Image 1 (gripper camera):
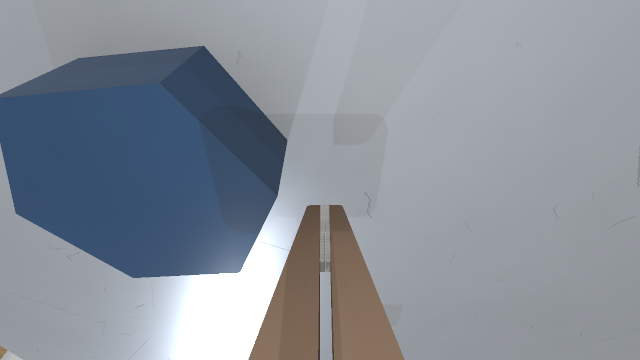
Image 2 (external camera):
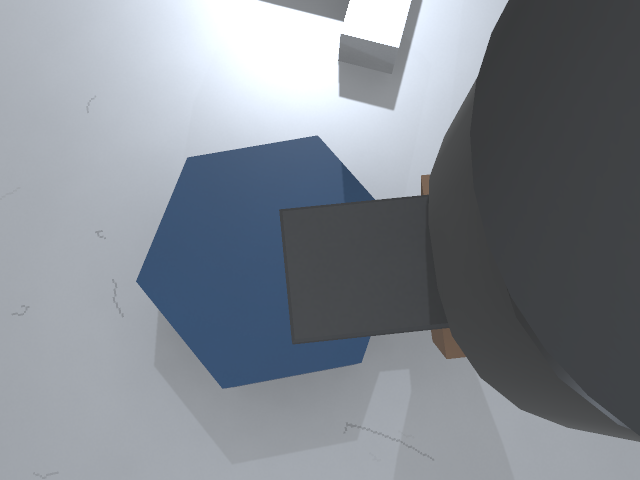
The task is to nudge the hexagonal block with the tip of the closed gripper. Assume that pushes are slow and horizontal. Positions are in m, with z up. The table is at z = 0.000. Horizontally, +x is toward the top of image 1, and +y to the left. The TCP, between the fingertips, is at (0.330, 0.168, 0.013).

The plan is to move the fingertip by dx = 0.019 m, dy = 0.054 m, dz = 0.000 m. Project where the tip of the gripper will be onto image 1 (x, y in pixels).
(178, 170)

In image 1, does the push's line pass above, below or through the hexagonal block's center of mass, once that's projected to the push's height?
Through it

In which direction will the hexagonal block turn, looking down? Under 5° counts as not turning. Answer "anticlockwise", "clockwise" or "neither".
neither

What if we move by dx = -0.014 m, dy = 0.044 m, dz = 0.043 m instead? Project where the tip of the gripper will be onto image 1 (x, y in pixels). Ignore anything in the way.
(189, 331)
